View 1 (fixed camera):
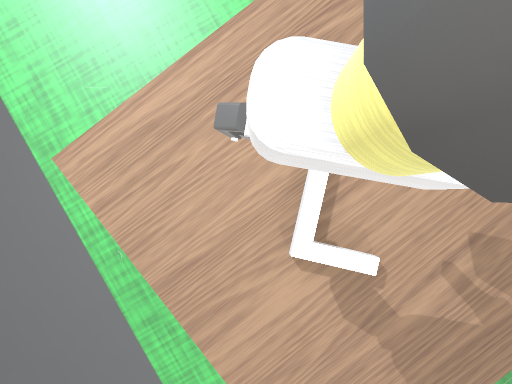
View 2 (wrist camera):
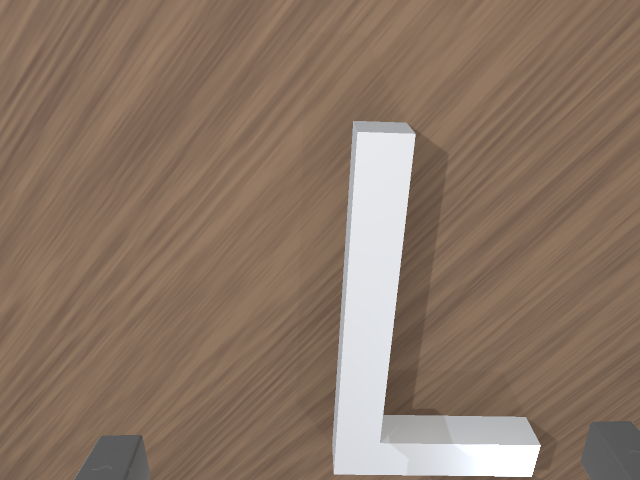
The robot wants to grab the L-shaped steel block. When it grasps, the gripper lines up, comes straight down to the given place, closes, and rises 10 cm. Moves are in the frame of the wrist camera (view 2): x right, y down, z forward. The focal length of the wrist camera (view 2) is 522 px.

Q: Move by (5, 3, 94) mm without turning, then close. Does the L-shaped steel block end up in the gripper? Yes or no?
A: Yes
